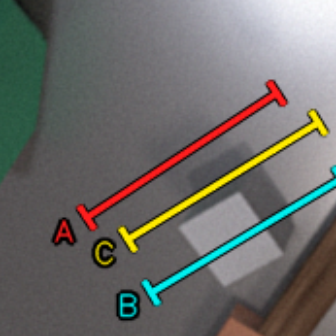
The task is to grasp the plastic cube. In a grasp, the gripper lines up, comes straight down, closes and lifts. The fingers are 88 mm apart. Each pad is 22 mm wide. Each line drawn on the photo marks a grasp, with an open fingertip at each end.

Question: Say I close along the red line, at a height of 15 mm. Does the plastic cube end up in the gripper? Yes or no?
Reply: No
